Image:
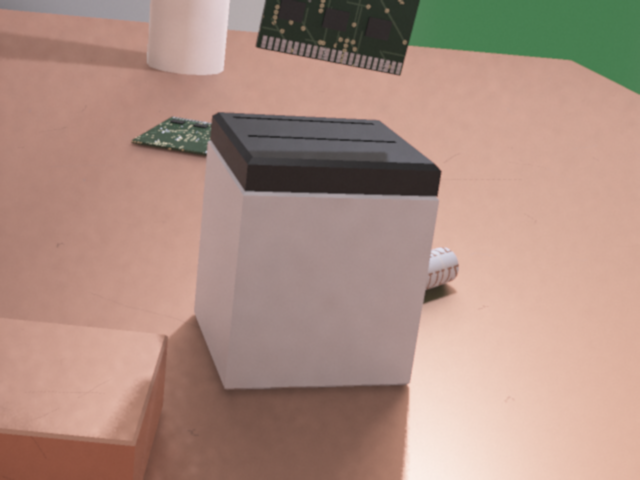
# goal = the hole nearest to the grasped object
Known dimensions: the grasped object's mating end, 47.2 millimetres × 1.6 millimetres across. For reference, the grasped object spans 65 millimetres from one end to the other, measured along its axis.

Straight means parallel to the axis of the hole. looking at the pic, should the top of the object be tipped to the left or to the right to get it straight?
left
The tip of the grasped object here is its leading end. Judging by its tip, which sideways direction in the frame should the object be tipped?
Right
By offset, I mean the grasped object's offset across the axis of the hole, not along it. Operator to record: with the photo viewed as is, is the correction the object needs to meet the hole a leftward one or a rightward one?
Rightward
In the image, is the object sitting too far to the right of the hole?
No
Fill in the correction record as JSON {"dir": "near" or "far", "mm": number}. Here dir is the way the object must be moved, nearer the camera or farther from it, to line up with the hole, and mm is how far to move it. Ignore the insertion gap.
{"dir": "near", "mm": 5}
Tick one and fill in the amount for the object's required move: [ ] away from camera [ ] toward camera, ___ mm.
Toward camera, 5 mm
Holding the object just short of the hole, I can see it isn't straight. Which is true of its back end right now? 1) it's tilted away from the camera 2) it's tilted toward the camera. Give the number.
1
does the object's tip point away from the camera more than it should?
no
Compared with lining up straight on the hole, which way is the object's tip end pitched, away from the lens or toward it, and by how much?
Toward the lens, 2°
